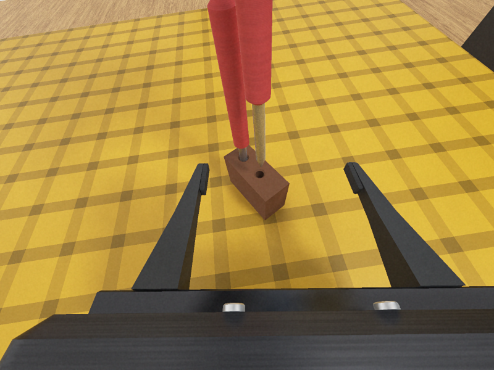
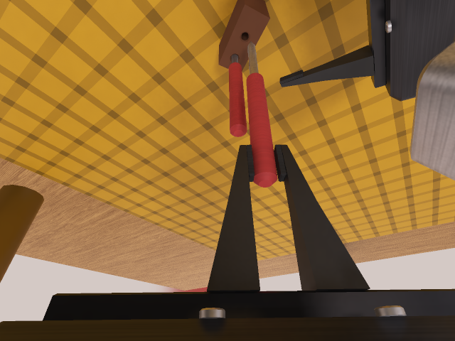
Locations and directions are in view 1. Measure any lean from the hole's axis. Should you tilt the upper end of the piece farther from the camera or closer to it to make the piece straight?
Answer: closer

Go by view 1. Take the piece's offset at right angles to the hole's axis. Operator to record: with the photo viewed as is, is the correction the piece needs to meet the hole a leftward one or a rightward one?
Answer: Leftward

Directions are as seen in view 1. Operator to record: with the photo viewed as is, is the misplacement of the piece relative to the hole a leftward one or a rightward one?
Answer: Rightward

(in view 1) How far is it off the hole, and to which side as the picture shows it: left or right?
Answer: 0.9 mm to the right

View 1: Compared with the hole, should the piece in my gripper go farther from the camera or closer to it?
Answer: It should go farther from the camera.

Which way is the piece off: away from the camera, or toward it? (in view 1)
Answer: toward
